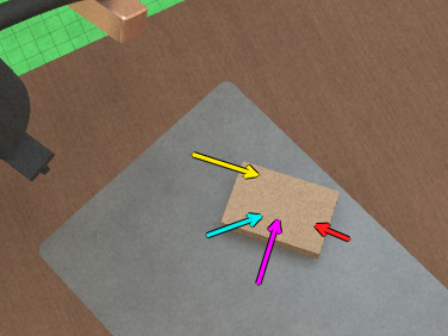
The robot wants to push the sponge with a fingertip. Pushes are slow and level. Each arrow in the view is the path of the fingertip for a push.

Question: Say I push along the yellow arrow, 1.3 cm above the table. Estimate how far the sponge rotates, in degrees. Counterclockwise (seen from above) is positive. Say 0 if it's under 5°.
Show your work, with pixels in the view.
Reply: The push goes from (193, 154) to (256, 174).
In the view, it goes mostly right.
The center of mass is at (280, 210).
The push's line passes above the center of mass.
Pushing right, above the center of mass, turns it clockwise.
Answer: -10
